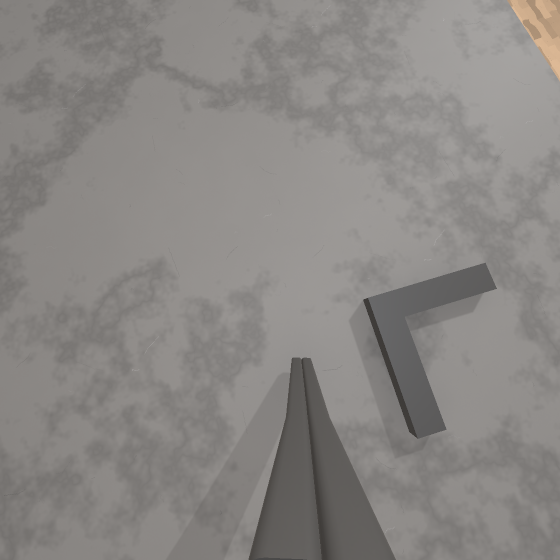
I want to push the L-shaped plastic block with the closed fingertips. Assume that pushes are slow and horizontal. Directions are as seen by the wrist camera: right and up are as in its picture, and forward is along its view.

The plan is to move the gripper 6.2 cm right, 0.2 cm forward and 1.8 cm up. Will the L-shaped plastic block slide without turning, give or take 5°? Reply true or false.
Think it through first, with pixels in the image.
The push goes from (301, 364) to (407, 332).
In the image, it goes mostly right.
The center of mass is at (418, 330).
The push's line passes through the center of mass.
Pushing right, through the center of mass, slides it with almost no turn.
Answer: true
